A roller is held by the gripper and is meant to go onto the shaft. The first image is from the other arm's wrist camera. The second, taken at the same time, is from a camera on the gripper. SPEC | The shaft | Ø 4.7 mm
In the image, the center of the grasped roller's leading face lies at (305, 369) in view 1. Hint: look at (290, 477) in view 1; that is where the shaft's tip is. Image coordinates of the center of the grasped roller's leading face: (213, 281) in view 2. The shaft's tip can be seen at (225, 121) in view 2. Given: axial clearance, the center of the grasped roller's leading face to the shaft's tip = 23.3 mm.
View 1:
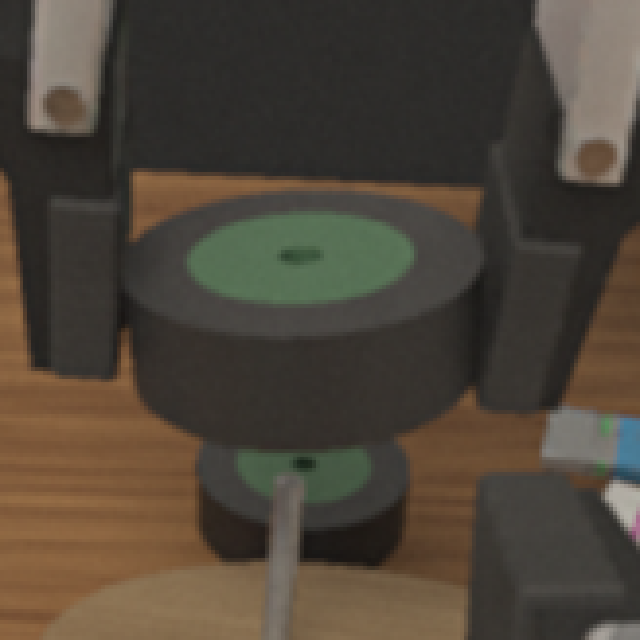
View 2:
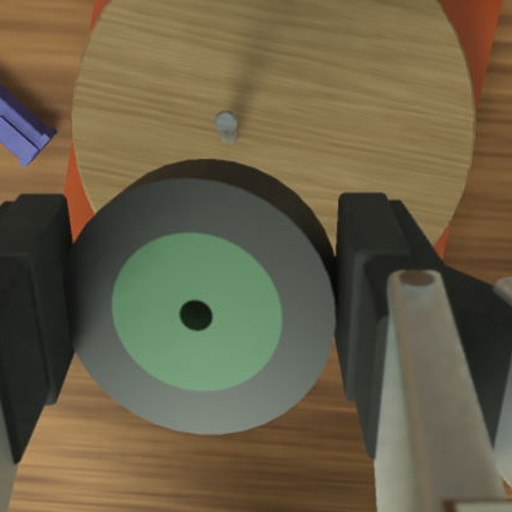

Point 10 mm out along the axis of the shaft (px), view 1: (296, 414)
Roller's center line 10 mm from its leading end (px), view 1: (302, 296)
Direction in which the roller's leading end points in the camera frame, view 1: [0.04, 0.77, 0.64]
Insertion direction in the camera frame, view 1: [-0.09, 0.91, 0.41]
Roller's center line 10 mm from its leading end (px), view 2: (202, 303)
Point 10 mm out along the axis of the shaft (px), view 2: (223, 116)
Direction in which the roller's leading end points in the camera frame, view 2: [0.12, -0.39, 0.91]
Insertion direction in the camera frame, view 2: [-0.03, -0.14, 0.99]
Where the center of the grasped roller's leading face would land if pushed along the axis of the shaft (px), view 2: (219, 270)
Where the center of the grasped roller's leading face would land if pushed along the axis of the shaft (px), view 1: (289, 539)
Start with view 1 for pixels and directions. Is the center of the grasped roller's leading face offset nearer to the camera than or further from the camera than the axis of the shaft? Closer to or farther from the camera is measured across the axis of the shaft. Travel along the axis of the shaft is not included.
Nearer
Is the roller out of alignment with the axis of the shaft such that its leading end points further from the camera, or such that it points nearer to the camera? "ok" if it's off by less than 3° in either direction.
Further
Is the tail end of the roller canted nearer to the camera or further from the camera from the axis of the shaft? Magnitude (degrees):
15° nearer
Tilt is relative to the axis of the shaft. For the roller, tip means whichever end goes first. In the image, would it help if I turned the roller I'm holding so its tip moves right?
No
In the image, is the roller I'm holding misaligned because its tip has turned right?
Yes
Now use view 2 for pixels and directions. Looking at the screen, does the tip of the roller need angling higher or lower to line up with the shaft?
Lower
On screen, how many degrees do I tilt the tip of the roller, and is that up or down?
15°, down
